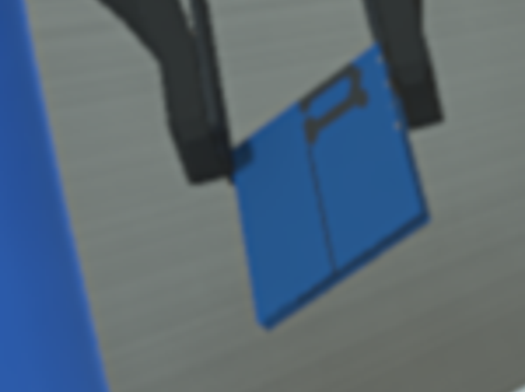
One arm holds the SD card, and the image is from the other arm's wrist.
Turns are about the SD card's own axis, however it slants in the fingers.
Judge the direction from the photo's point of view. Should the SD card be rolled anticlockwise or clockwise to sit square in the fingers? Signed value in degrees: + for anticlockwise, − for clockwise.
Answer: -26.1

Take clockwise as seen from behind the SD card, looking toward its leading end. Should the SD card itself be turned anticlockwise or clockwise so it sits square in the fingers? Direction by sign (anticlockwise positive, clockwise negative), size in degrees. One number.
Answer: 26.1

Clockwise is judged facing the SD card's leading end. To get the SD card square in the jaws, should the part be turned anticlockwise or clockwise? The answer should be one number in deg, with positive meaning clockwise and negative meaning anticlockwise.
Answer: 26.1

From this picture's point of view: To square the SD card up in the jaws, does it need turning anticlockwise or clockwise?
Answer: clockwise
